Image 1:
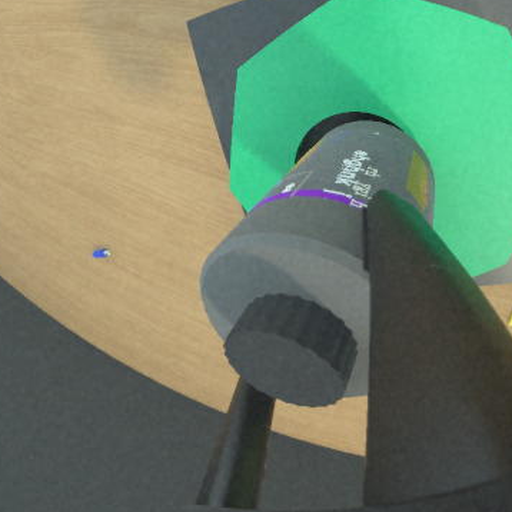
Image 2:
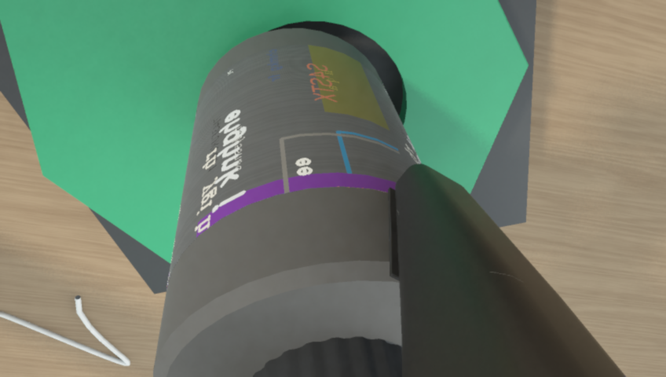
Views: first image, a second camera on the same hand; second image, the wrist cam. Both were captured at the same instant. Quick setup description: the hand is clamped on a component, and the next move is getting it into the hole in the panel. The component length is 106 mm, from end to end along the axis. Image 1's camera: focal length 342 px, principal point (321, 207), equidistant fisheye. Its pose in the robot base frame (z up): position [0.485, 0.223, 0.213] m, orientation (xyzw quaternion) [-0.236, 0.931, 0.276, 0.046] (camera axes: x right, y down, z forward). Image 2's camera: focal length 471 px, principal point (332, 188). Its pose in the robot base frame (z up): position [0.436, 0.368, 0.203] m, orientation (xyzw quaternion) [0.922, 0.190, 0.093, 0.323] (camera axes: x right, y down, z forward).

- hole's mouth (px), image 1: (357, 175)
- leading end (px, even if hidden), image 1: (369, 183)
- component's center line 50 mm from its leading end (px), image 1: (343, 242)
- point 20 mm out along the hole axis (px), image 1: (351, 194)
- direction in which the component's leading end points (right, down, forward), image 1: [0.30, -0.48, 0.82]
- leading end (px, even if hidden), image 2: (294, 118)
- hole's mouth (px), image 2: (314, 113)
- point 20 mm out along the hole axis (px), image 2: (315, 146)
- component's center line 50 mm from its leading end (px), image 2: (309, 220)
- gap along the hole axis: 4.7 mm
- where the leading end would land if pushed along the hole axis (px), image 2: (294, 111)
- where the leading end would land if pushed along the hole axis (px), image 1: (370, 179)

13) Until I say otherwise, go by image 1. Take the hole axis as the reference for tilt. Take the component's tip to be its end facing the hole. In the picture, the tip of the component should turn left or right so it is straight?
left

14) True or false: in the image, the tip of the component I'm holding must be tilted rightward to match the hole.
False
